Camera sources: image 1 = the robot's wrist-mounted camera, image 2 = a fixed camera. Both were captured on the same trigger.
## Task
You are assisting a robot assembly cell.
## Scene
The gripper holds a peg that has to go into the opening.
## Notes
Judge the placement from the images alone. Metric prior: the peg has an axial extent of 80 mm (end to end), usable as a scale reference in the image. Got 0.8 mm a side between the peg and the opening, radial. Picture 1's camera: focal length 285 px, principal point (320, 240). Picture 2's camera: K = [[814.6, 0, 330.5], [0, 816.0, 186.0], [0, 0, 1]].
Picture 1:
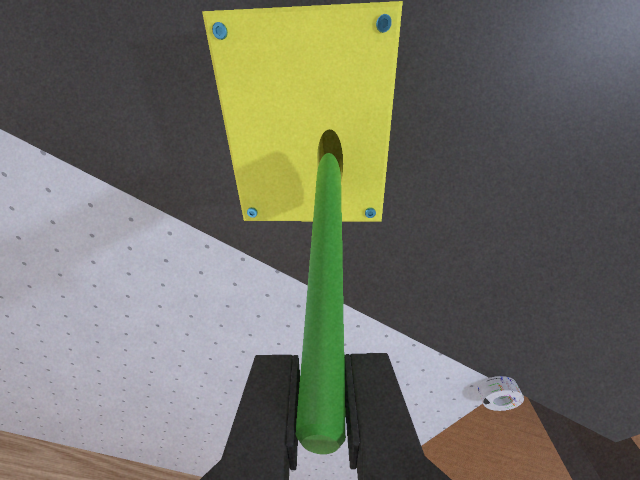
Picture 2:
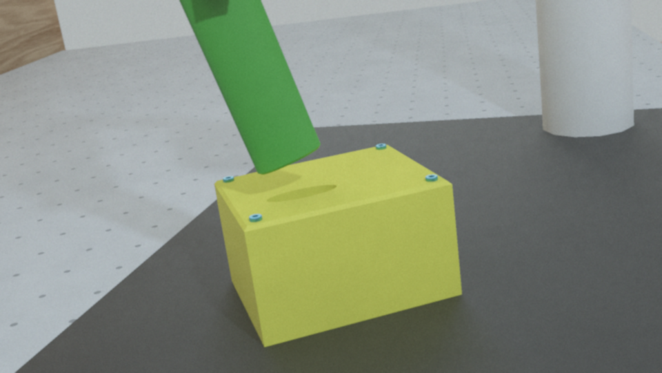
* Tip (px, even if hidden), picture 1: (328, 182)
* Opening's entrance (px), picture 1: (330, 164)
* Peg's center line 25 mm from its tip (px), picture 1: (327, 230)
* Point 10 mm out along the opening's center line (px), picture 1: (328, 173)
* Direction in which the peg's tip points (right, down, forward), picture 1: [0.04, -0.73, 0.68]
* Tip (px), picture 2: (290, 161)
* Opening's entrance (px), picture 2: (301, 193)
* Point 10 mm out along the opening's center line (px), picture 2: (298, 167)
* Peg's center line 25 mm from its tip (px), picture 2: (264, 100)
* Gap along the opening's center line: 13.2 mm
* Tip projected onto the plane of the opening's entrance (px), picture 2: (295, 194)
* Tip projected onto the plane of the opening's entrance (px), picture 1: (330, 170)
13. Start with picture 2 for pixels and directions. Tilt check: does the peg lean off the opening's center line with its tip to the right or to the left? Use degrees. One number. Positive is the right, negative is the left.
14
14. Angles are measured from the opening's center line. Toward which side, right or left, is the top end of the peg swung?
left
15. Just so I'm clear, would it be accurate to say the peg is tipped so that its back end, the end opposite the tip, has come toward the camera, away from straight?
Yes
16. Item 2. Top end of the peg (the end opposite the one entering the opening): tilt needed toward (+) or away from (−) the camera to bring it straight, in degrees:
-4°
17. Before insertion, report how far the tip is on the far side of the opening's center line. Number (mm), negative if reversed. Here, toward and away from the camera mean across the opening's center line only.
-0.6
